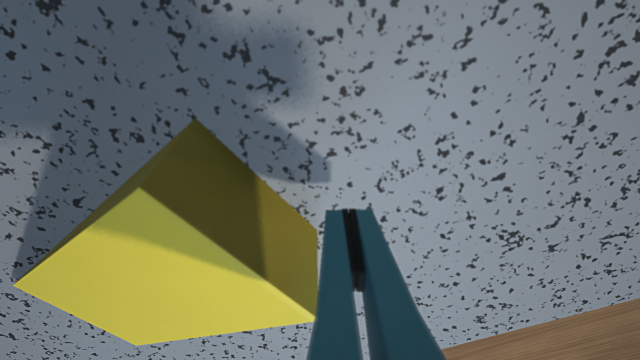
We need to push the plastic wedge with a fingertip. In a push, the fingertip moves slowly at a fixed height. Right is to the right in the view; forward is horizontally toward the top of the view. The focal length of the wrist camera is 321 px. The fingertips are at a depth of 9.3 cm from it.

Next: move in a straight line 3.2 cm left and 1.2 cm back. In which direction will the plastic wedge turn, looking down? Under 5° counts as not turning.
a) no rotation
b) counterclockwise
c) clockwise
a
